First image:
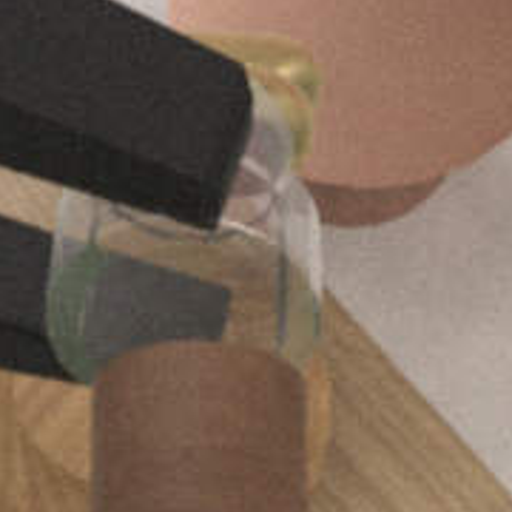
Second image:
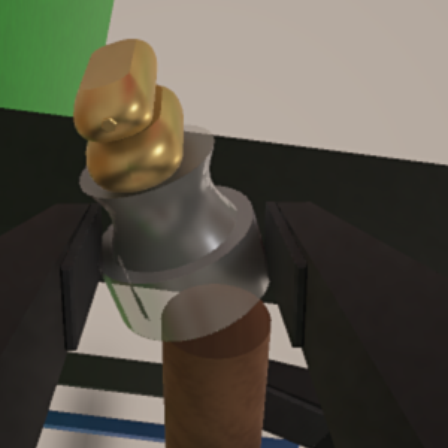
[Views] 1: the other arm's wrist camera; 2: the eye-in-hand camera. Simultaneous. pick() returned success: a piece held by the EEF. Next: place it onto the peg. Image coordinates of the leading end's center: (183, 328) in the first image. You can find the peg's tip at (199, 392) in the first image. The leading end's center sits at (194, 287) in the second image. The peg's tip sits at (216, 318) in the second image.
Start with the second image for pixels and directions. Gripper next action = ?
Tilt the piece's rear end 17° right, pivoting on its leading end. Move the piece 5 mm right and 2 mm to the far side. Then push it straight on.
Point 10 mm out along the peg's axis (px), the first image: (199, 312)
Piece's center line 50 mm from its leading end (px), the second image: (110, 63)
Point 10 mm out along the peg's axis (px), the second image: (216, 283)
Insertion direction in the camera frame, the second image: [0.00, 0.83, 0.56]
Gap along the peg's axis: 10 mm
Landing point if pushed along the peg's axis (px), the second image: (194, 324)
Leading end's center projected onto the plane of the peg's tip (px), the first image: (183, 410)

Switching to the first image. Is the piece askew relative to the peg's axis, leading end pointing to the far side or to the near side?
Near side

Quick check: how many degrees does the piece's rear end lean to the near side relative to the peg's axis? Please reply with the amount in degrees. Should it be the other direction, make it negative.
-17
